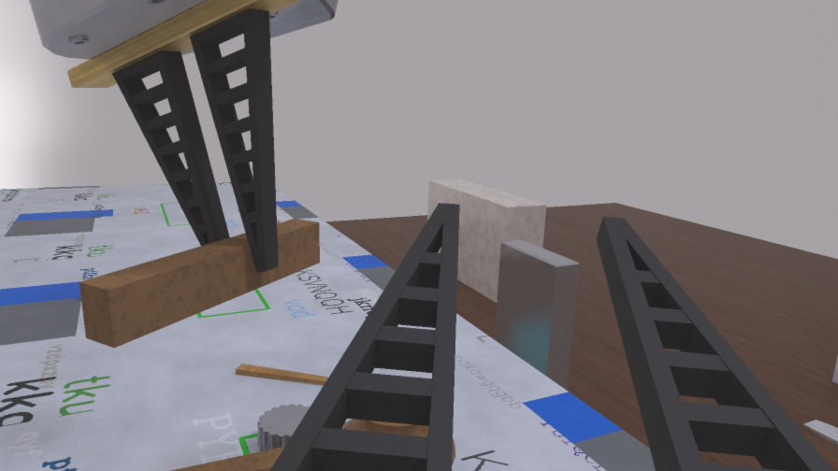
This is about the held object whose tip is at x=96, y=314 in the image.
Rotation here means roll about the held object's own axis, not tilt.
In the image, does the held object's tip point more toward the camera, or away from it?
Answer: toward

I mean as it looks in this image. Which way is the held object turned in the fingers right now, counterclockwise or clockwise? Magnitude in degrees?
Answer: 17° clockwise

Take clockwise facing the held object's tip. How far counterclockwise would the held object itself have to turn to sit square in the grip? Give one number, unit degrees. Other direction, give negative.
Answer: 17
